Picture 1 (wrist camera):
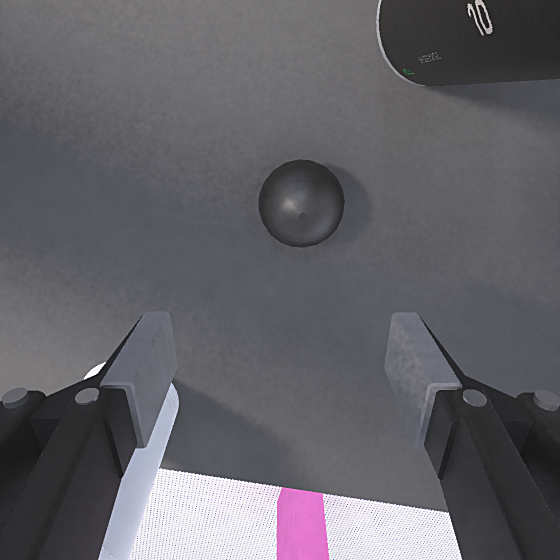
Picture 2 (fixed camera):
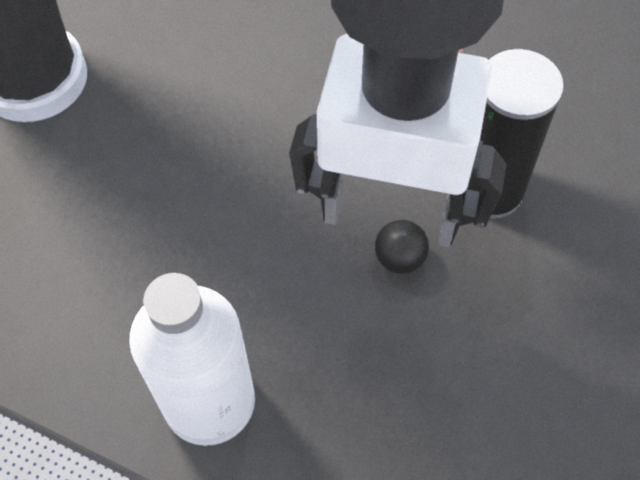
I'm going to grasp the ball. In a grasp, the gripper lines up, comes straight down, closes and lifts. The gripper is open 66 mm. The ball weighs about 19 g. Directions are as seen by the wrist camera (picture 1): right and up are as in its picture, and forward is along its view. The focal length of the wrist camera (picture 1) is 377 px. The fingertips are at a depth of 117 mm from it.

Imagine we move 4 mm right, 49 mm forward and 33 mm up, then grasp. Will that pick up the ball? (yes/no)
no

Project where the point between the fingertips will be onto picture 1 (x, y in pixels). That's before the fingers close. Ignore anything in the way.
(290, 247)

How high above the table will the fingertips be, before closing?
35 mm
